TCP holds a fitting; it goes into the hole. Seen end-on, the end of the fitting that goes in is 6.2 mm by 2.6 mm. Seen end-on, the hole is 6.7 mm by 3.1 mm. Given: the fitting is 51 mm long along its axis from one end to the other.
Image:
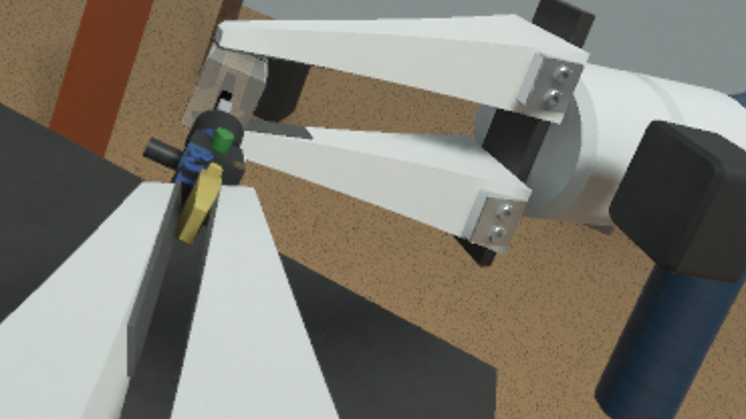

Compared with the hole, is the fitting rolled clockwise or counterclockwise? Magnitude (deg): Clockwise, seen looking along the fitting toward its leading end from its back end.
1 degree clockwise
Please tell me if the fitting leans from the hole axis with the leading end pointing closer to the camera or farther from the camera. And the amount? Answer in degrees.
0 degrees
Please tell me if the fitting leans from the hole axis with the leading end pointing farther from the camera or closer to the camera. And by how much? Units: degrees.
0 degrees
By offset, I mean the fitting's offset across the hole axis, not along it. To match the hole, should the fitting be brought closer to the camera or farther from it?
Farther
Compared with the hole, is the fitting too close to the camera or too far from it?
Too close
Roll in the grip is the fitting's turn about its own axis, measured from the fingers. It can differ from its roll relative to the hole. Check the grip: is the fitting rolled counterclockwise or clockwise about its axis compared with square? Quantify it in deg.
23 degrees clockwise
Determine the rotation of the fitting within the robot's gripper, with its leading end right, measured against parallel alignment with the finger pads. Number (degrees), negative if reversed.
0
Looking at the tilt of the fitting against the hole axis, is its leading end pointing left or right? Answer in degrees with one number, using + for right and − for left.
0
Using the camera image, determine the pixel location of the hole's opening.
(222, 103)
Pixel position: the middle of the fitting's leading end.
(221, 112)
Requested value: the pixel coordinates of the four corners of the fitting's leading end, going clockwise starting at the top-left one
(221, 98), (231, 102), (220, 126), (210, 121)
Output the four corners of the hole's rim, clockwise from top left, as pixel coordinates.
(222, 89), (232, 94), (222, 116), (212, 111)
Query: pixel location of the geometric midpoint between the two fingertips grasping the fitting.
(198, 199)
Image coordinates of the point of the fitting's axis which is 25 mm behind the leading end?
(209, 156)
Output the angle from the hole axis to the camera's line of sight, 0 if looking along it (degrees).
20
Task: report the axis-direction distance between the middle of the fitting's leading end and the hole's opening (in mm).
25.4
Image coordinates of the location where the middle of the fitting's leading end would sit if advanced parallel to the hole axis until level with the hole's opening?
(229, 79)
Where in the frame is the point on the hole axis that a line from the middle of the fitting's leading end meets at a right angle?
(213, 139)
